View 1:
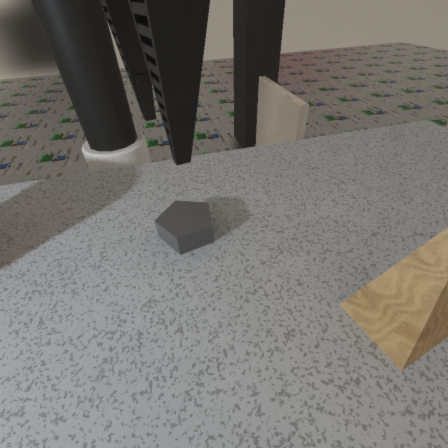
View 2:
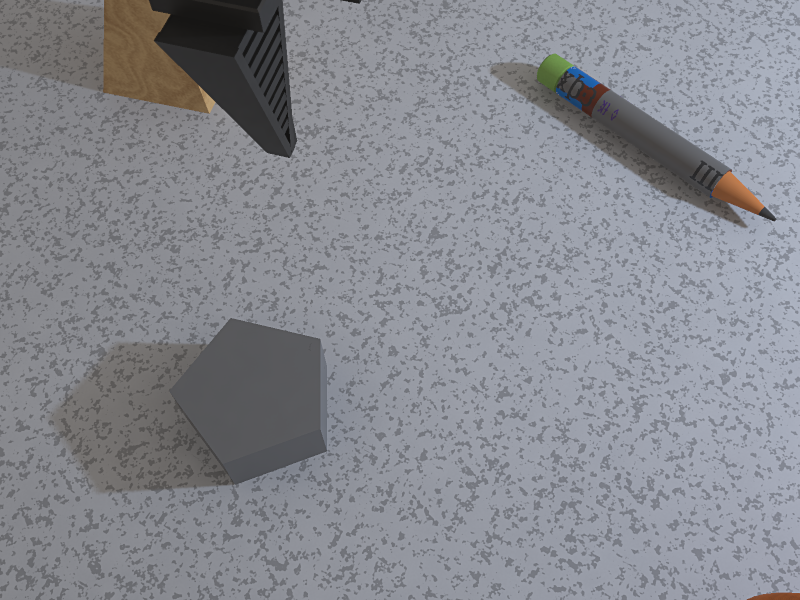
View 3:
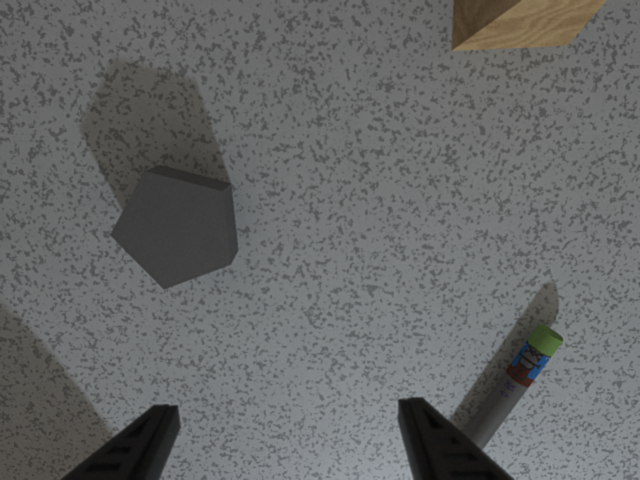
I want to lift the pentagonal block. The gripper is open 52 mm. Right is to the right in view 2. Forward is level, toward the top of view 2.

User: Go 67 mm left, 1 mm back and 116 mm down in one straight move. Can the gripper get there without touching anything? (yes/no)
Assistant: yes
